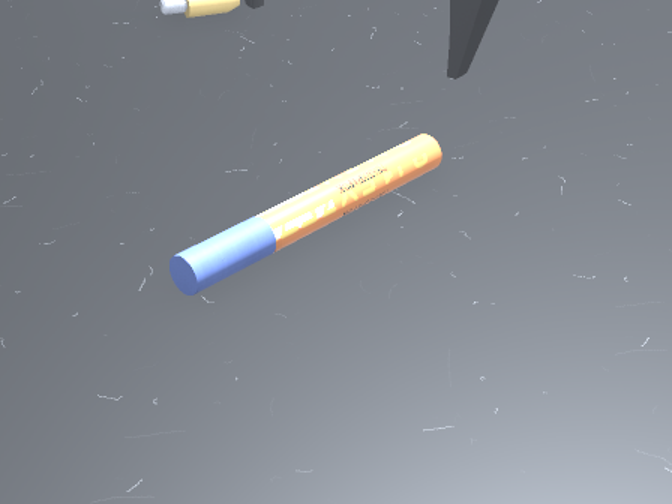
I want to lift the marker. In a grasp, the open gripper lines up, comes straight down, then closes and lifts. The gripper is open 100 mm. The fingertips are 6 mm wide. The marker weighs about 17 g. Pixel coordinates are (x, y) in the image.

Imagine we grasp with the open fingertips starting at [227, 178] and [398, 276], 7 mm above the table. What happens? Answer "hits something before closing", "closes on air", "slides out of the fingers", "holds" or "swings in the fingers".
holds
